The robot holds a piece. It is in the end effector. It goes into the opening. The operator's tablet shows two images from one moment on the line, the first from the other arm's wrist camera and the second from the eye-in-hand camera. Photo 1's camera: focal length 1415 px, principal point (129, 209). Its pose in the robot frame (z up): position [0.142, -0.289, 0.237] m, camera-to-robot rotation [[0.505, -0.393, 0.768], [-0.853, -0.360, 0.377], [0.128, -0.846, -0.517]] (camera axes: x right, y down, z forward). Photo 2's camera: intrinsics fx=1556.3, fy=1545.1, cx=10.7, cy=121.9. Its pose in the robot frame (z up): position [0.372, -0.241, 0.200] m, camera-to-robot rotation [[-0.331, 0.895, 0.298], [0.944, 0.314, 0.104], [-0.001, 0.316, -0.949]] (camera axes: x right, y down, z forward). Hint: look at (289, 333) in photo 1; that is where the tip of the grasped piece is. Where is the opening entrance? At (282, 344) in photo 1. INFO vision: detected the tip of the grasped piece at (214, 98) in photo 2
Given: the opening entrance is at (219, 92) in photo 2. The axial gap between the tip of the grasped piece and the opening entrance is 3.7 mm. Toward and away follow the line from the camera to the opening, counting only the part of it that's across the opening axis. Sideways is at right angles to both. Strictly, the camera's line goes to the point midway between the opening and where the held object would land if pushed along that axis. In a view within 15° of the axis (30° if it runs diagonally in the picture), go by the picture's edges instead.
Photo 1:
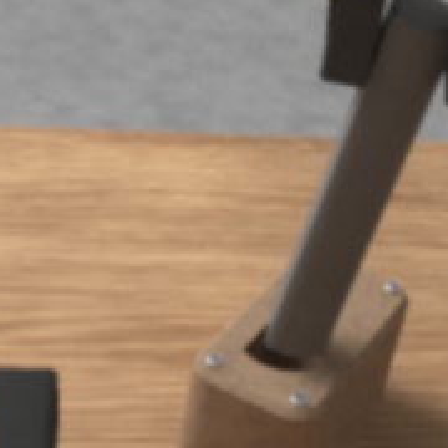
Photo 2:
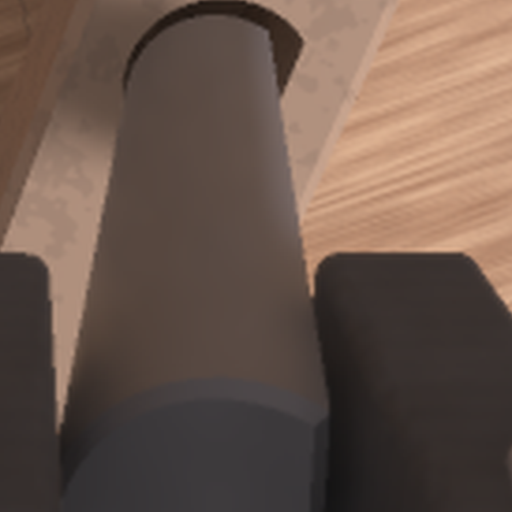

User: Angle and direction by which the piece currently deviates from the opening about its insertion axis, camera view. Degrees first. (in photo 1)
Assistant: 20° counterclockwise
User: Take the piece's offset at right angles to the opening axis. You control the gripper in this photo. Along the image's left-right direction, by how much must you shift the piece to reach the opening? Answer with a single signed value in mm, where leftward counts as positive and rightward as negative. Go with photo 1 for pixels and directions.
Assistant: +1.0 mm
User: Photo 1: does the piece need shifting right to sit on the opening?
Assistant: no
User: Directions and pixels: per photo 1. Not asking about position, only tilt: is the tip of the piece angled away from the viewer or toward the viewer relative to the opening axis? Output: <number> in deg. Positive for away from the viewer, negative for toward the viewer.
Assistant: 2
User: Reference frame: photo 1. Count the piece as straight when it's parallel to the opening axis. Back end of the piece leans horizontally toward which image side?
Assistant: Right
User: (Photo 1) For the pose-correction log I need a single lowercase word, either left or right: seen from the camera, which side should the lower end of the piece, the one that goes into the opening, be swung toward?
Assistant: right
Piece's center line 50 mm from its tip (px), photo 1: (356, 165)
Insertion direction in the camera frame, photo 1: [-0.13, 0.85, 0.52]
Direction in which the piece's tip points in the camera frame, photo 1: [-0.24, 0.80, 0.55]
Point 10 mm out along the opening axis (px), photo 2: (231, 120)
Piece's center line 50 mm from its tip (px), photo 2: (216, 268)
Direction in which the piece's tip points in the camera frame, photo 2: [0.12, -0.28, 0.95]
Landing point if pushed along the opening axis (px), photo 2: (210, 88)
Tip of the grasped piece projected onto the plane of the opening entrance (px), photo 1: (286, 346)
